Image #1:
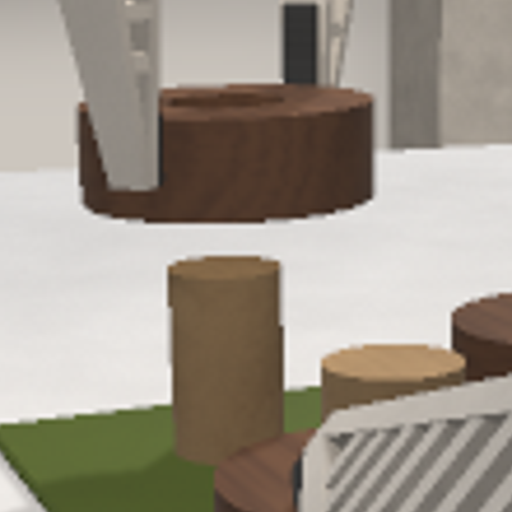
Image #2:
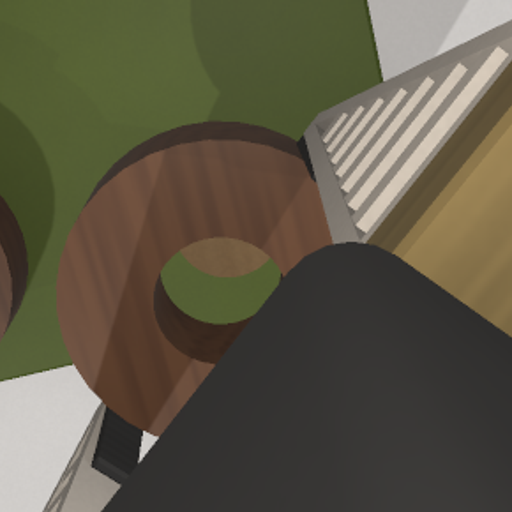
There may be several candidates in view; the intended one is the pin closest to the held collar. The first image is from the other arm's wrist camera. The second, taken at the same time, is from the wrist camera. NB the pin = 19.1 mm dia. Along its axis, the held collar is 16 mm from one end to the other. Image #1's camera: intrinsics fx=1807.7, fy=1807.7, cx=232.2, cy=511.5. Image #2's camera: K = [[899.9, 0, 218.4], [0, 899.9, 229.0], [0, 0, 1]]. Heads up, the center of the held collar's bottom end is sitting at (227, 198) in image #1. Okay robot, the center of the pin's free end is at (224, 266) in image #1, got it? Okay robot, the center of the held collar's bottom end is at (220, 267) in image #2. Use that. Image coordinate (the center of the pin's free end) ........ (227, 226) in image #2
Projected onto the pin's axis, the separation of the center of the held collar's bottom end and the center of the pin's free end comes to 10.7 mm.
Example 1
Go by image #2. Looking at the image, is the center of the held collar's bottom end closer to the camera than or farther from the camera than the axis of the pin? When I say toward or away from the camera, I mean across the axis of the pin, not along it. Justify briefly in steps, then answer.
Image #2: leading end at (220, 267), pin at (227, 226)
Image #1: leading end at (227, 198), pin at (224, 266)
Let g be the gap along the axis, d the offset away from image #2's camera, and s the offset to the right in image #2
s ≈ -1.3 mm
In image #2 it looks 6.8 mm out along the axis: 0.28 g + 0.96 d + 0.01 s = 6.8
In image #1 it looks 11.3 mm out along the axis: 0.98 g + 0.2 d - 0.02 s = 11.3
Solving: g = 10.7 mm, d = 4.0 mm
So: Farther

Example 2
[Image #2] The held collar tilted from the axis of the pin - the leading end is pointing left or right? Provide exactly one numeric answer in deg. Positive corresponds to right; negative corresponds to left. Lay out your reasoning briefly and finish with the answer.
Leading end at (220, 267)
10 mm back along its center line: (220, 288)
If it were straight, that would be at (220, 288)
The difference has a component of 0.0 px left
At about 6.47 px/mm, that's 0.0 / 6.47 = 0.0 mm
Its tail end leans asin(0.0 / 10) = 0° that way
So: 0

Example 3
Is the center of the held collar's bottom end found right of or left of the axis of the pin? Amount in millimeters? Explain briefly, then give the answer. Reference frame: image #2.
Leading end at (220, 267), pin at (227, 226)
Gap along the axis ≈ 10.7 mm
Pushed straight on, it lands at (220, 247)
Its miss has a component of 7.4 px left
Scale that way ≈ 5.68 px/mm
Offset = 7.4 / 5.68 = 1.3 mm
So: 1.3 mm left

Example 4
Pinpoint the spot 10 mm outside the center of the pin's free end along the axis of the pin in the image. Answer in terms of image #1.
(222, 206)

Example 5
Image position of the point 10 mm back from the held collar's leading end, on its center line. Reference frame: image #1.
(225, 137)

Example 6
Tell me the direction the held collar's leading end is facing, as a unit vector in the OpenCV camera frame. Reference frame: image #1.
[0.03, 0.94, 0.33]

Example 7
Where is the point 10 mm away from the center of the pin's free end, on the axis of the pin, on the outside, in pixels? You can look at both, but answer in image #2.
(228, 243)

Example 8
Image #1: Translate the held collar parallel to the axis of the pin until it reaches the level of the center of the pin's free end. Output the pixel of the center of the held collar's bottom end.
(229, 261)
